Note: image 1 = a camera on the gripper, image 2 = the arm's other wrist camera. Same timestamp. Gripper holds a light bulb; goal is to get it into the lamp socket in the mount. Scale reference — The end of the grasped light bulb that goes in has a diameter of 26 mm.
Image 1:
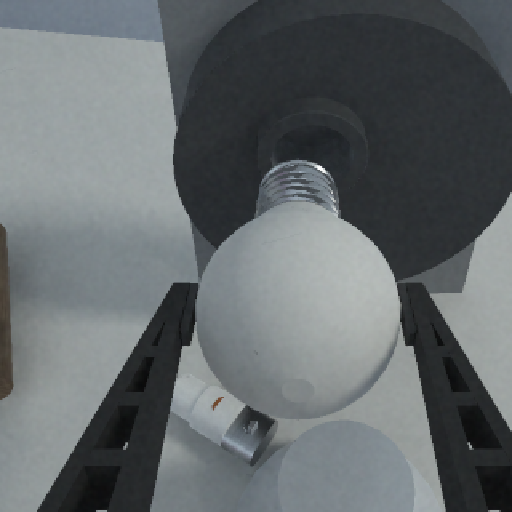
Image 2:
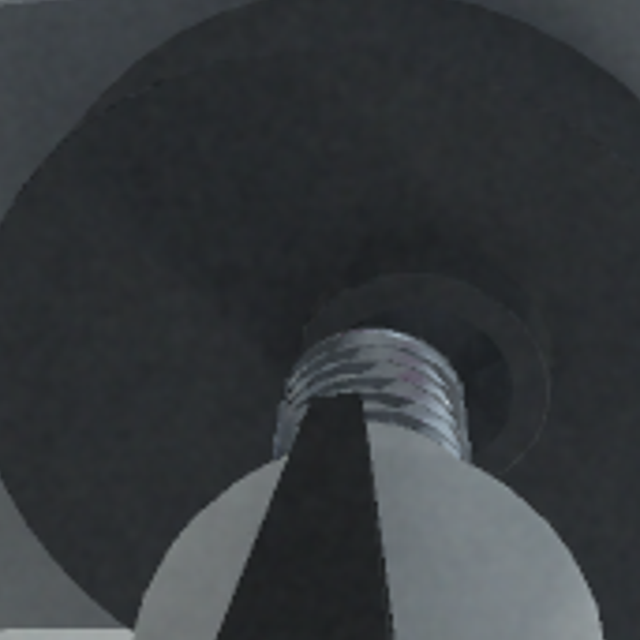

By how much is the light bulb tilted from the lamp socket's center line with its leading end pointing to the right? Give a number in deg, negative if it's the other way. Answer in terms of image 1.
1
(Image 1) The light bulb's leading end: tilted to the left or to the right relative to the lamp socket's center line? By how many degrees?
right, 1 degree
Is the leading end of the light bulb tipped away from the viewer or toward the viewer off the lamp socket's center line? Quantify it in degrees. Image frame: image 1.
away, 9 degrees
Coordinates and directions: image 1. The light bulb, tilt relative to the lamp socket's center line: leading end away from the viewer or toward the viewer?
away
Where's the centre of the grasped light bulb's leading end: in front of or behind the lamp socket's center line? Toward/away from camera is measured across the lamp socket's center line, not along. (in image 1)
behind
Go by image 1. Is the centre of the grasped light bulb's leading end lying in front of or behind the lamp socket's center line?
behind
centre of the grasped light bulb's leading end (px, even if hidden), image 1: (297, 192)
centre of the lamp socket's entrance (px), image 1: (312, 159)
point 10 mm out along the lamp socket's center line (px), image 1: (313, 177)
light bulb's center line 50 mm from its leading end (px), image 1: (297, 293)
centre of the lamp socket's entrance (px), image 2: (419, 388)
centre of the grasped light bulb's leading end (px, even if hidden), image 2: (372, 404)
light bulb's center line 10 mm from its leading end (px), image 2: (371, 443)
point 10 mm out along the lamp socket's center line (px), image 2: (410, 426)
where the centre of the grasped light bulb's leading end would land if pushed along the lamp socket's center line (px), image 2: (385, 360)
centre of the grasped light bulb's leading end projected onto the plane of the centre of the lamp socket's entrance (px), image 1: (297, 169)
